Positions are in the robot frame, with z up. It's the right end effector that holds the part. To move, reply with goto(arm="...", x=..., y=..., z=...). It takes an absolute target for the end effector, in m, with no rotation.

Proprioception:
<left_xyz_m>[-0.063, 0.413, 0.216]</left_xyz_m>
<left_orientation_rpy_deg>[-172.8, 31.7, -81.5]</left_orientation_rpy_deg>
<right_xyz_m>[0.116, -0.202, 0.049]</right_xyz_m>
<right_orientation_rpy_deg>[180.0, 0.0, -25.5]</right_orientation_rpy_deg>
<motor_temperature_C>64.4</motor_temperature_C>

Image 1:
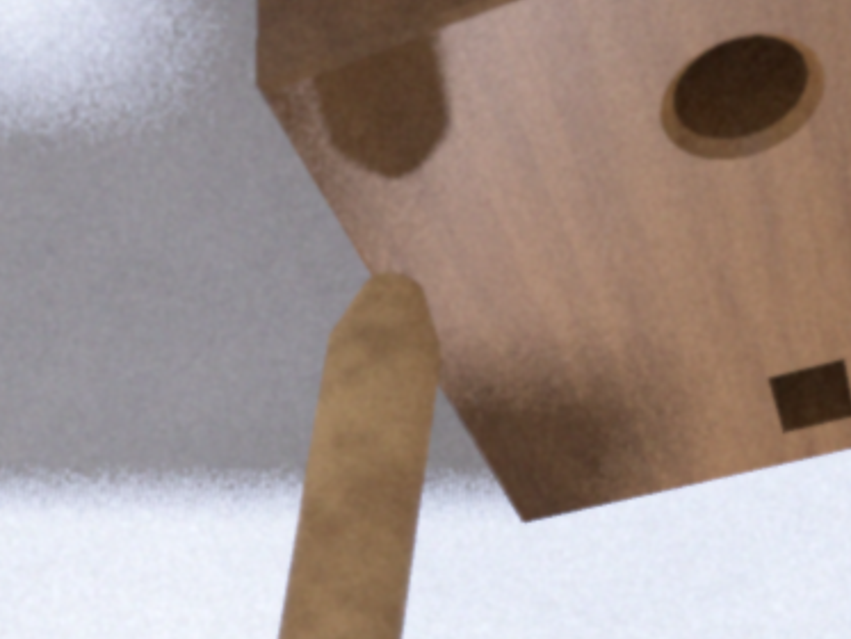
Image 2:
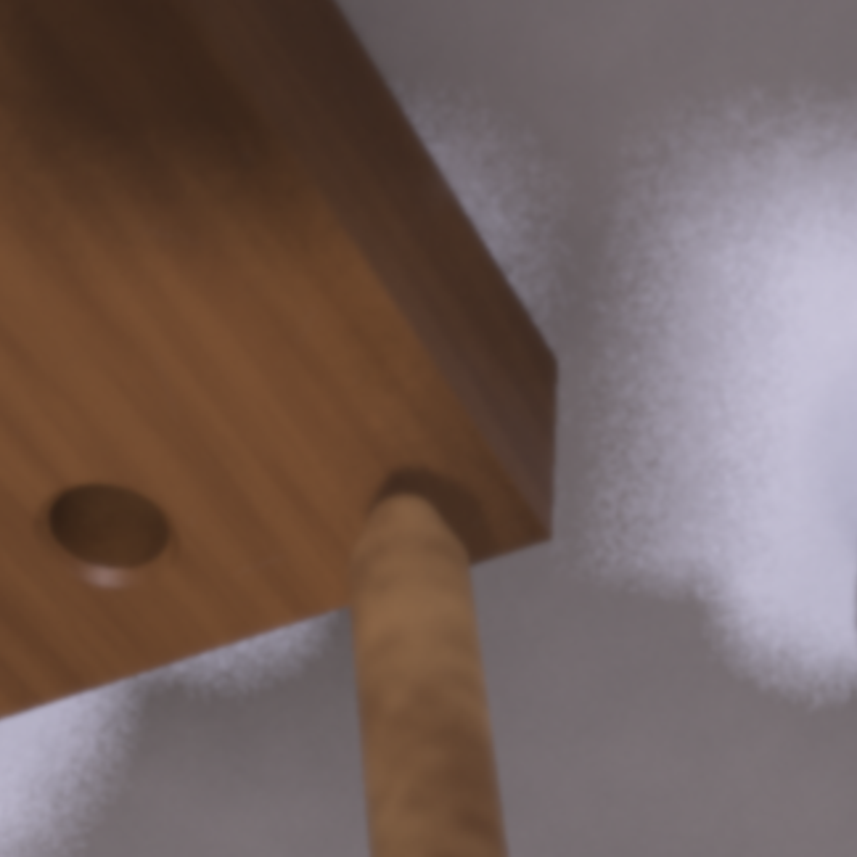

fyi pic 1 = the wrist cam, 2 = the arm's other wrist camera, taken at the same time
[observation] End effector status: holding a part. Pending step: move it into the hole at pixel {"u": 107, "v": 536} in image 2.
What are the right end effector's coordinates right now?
[0.116, -0.202, 0.049]
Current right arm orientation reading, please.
[180.0, 0.0, -25.5]
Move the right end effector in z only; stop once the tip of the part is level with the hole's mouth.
goto(arm="right", x=0.116, y=-0.202, z=0.041)
